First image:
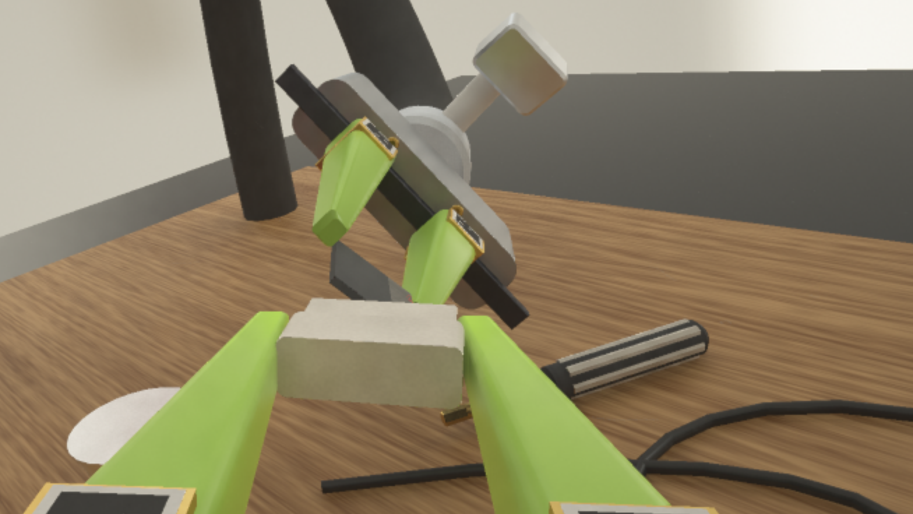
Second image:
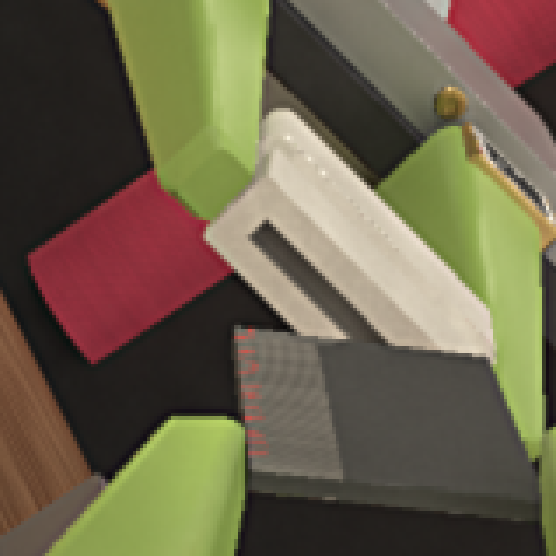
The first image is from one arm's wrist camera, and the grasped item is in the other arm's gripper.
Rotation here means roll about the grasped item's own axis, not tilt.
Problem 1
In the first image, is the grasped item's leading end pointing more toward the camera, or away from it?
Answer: Toward
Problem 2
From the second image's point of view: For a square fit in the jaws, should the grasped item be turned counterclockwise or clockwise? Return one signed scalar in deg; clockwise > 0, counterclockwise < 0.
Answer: -8
